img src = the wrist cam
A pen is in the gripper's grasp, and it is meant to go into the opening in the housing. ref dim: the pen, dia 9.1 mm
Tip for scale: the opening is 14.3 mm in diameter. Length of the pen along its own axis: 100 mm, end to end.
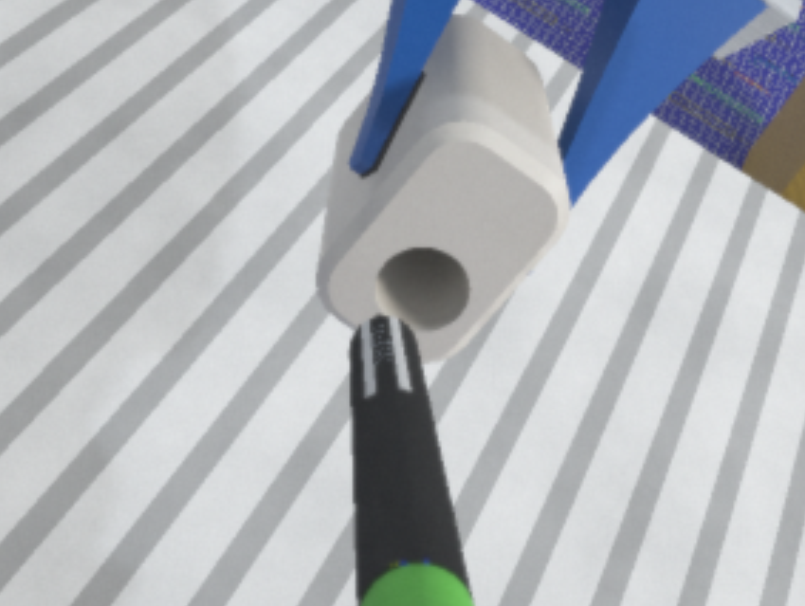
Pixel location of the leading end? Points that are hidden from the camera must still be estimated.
(379, 315)
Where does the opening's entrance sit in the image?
(422, 289)
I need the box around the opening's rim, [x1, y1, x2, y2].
[374, 247, 470, 331]
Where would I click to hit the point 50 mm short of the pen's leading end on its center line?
(394, 436)
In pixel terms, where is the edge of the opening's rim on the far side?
(421, 331)
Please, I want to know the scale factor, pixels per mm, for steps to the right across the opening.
6.7
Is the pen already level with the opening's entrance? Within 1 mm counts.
No
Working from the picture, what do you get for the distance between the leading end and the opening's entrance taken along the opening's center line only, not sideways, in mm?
5.7 mm
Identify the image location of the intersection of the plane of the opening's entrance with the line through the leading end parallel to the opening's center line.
(380, 294)
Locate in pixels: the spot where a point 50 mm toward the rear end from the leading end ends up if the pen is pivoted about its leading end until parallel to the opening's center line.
(364, 573)
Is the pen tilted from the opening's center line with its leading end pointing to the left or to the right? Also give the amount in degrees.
Left, 3°
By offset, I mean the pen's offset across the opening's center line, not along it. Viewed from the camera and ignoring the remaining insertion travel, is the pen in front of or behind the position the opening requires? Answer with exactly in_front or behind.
behind
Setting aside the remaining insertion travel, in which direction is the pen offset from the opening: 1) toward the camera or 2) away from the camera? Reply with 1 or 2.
2
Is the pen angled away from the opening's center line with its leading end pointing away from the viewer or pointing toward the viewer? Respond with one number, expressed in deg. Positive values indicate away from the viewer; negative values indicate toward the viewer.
18
